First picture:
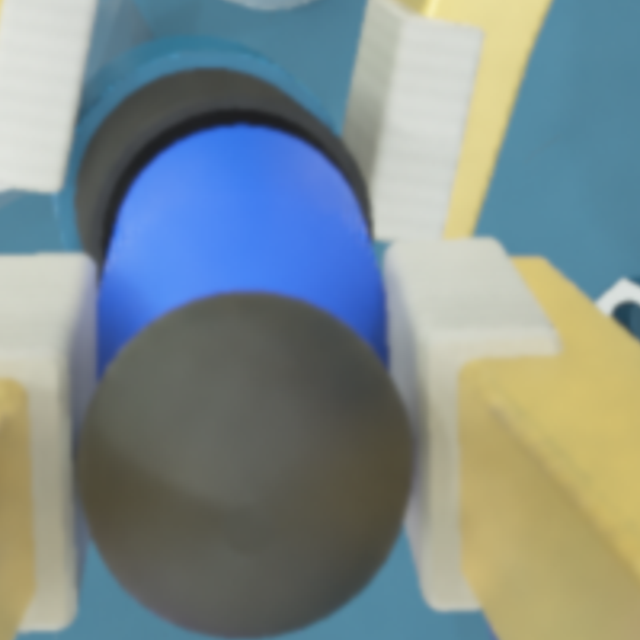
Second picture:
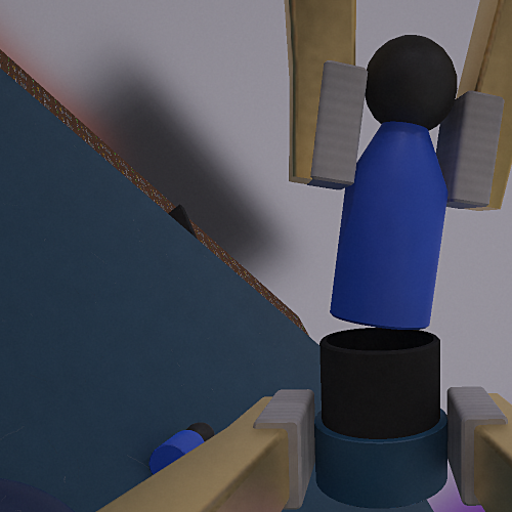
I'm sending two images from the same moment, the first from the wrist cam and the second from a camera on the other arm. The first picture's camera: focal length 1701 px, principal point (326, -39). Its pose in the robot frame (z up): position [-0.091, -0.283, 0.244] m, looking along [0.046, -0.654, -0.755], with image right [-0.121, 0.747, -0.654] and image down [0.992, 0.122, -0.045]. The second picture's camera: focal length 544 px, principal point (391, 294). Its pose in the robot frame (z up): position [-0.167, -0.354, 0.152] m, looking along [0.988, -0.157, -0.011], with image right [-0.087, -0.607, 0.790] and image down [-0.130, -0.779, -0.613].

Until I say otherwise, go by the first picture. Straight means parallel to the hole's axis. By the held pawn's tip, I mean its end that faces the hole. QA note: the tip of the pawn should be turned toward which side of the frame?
Left
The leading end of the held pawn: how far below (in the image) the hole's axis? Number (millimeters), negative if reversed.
0.1
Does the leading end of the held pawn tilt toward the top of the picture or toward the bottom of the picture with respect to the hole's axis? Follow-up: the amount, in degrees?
0°
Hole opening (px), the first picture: (232, 237)
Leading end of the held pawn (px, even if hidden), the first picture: (240, 249)
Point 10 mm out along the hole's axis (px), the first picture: (252, 268)
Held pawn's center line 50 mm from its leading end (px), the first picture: (247, 498)
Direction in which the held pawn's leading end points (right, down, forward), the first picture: [-0.06, -0.08, 1.00]
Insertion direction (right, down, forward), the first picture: [-0.20, -0.07, 0.98]
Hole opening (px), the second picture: (380, 338)
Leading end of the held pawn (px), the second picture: (379, 320)
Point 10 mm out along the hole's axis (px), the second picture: (379, 288)
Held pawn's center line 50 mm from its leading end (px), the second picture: (414, 59)
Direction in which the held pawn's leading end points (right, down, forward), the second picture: [-0.13, 0.99, 0.09]
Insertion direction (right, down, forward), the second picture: [0.01, 0.99, 0.13]
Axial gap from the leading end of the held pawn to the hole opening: 3.6 mm
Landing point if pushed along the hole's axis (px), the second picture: (379, 338)
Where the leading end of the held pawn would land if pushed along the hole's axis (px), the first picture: (233, 238)
